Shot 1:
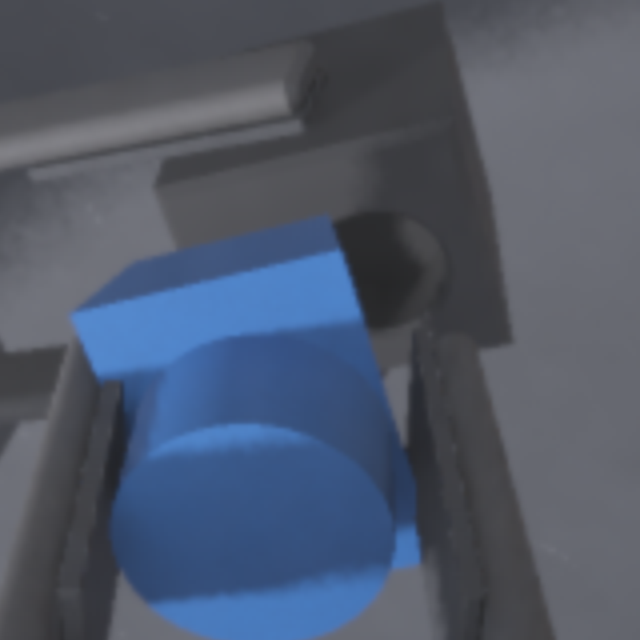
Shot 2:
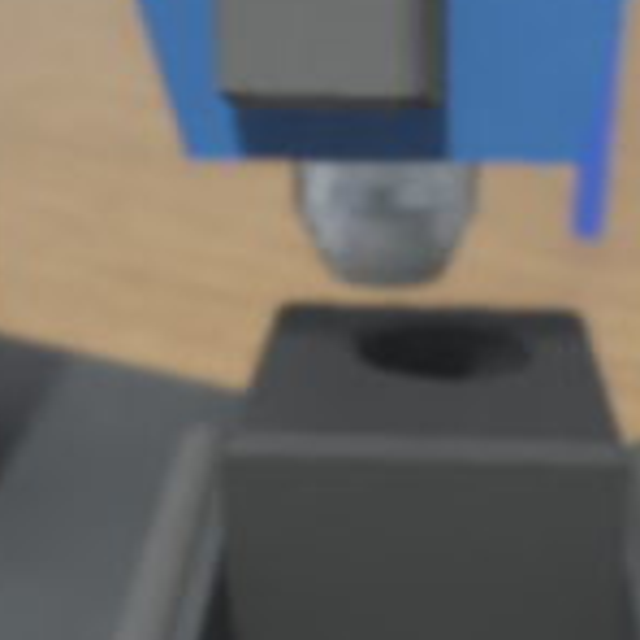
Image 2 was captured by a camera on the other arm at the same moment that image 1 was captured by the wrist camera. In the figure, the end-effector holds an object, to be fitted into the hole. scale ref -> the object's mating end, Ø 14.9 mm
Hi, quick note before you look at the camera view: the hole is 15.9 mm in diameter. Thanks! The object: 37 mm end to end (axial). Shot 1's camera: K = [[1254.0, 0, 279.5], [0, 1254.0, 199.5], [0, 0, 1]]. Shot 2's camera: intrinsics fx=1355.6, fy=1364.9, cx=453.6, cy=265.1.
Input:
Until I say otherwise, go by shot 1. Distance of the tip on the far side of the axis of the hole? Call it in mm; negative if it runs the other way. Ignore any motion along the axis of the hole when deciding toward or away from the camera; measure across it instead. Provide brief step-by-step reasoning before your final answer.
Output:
Shot 1: tip at (278, 300), hole at (377, 275)
Shot 2: tip at (386, 273), hole at (445, 345)
Let g be the gap along the axis, d the offset away from shot 1's camera, and s the offset to the right in shot 1
s ≈ -10.6 mm
In shot 1 it looks 3.0 mm out along the axis: 0.52 g + 0.85 d + 0.06 s = 3.0
In shot 2 it looks 5.5 mm out along the axis: 0.94 g - 0.11 d + 0.32 s = 5.5
Solving: g = 9.3 mm, d = -1.4 mm
Answer: -1.4
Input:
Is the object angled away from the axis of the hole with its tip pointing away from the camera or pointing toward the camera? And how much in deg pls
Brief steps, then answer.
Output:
Tip at (278, 300)
30 mm back along its center line: (258, 481)
If it were straight, that would be at (251, 488)
The difference has a component of 7.5 px toward the camera
At about 8.93 px/mm, that's 7.5 / 8.93 = 0.8 mm
Its rear end leans asin(0.8 / 30) = 2° that way, so its tip points away from the camera
Answer: 2° away
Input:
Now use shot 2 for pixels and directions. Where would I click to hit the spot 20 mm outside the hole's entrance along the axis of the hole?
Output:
(452, 122)
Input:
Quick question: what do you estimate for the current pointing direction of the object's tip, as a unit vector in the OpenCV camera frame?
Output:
[-0.01, 0.97, 0.25]
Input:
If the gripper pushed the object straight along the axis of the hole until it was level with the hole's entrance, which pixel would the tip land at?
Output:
(384, 382)
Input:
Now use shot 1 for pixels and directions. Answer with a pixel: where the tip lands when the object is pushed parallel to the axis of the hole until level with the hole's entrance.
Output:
(285, 256)
